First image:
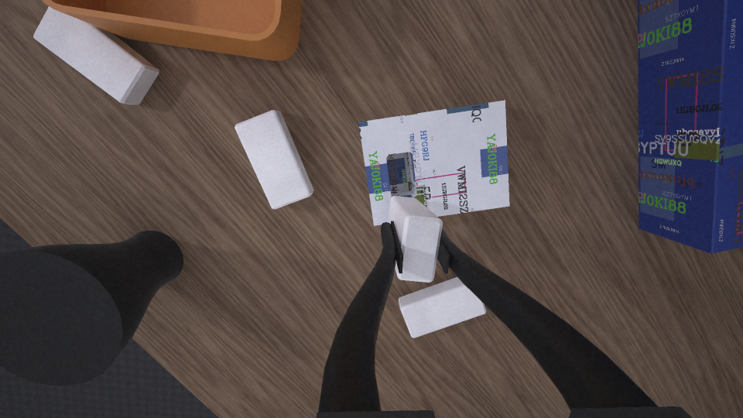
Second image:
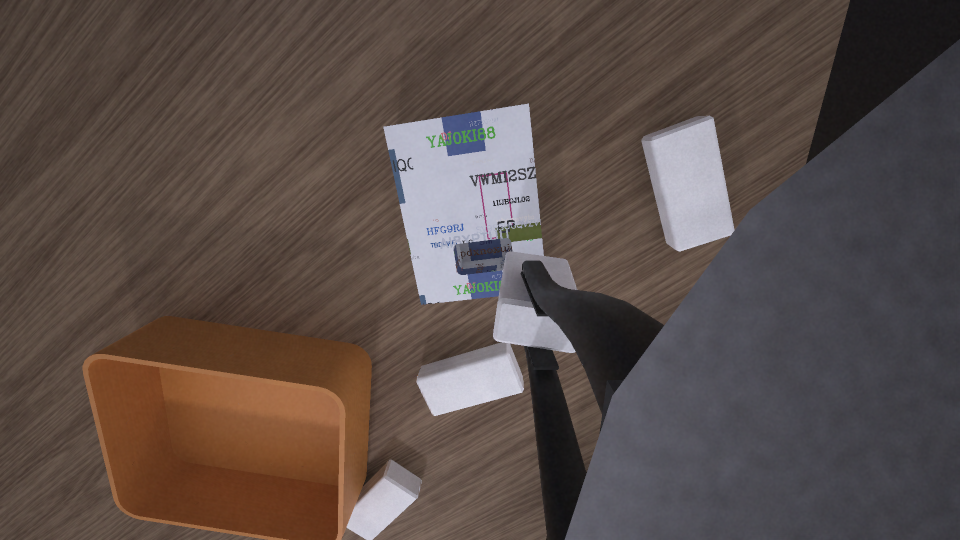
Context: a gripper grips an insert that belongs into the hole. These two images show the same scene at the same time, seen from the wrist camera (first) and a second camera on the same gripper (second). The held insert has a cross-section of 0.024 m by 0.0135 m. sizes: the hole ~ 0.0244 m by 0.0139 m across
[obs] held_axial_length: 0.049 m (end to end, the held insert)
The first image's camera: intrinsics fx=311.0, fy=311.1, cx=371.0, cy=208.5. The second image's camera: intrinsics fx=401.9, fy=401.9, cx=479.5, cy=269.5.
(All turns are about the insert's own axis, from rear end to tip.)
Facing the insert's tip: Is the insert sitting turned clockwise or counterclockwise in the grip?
Counterclockwise
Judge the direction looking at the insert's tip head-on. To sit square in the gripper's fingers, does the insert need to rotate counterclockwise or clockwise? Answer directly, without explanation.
Clockwise
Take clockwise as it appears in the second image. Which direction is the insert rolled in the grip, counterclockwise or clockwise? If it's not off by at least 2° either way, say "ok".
Clockwise
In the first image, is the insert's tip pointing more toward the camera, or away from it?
Away
